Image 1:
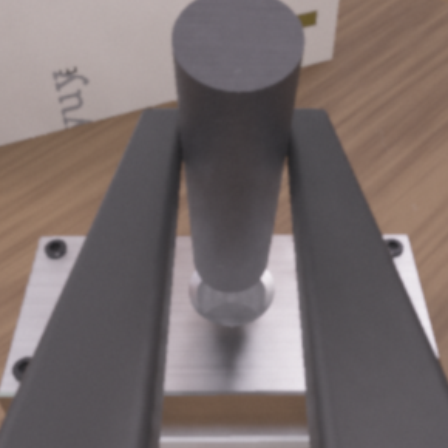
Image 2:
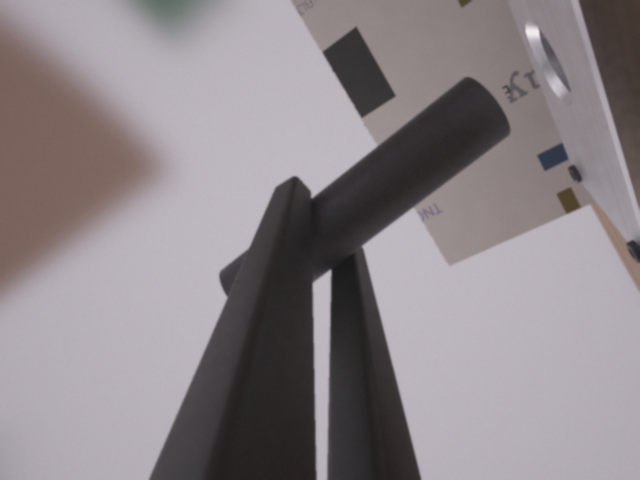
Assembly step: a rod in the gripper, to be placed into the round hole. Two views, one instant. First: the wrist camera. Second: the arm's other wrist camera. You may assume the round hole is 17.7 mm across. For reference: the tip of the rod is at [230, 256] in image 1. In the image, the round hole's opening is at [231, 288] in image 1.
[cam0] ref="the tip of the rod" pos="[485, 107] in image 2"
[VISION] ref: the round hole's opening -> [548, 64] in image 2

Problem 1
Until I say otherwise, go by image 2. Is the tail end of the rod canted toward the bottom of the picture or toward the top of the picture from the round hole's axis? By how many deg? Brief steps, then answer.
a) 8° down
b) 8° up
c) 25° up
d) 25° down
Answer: Tip at [485, 107]
50 mm back along its center line: [320, 234]
If it were straight, that would be at [316, 205]
The difference has a component of 25.6 px toward the bottom of the picture
At about 3.7 px/mm, that's 25.6 / 3.7 = 6.9 mm
Its tail end leans asin(6.9 / 50) = 8° that way, so its tip points toward the top of the picture
Answer: a
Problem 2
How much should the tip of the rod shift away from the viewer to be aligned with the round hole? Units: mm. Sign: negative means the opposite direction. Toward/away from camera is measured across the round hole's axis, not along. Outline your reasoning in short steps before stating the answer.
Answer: Image 2: tip at [485, 107], round hole at [548, 64]
Image 1: tip at [230, 256], round hole at [231, 288]
Let g be the gap along the axis, d the offset away from image 2's camera, and s the offset downward in image 2
s ≈ 1.3 mm
In image 2 it looks 15.0 mm out along the axis: 0.98 g + 0.17 d = 15.0
In image 1 it looks 7.3 mm out along the axis: 0.59 g + 0.69 d - 0.42 s = 7.3
Solving: g = 15.7 mm, d = -2.0 mm
Answer: 2.0
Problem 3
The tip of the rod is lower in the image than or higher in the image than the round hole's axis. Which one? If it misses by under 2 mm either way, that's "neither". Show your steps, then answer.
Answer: Tip at [485, 107], round hole at [548, 64]
Gap along the axis ≈ 15.6 mm
Pushed straight in, it lands at [552, 68]
Its miss has a component of 5.7 px toward the bottom of the picture
Scale that way ≈ 4.46 px/mm
Offset = 5.7 / 4.46 = 1.3 mm
Answer: neither
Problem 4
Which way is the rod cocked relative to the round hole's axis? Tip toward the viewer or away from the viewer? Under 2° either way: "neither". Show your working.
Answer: If it were straight, the rod would be seen about 88° from end-on
It's seen about 73° from end-on
Its tail end leans 88 - 73 = 15° toward the viewer, so its tip points away from the viewer
Answer: Away
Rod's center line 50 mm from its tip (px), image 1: [234, 143]
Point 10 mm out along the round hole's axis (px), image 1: [231, 263]
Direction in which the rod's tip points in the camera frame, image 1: [-0.02, 0.51, 0.86]
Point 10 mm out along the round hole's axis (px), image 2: [505, 89]
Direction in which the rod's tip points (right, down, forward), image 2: [0.78, -0.60, -0.16]
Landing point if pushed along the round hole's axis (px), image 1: [231, 296]
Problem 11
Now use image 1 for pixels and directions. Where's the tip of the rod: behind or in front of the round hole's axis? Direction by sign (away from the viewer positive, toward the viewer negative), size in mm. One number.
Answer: -2.3
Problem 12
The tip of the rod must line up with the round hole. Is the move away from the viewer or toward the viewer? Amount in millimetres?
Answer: Away, 2.3 mm
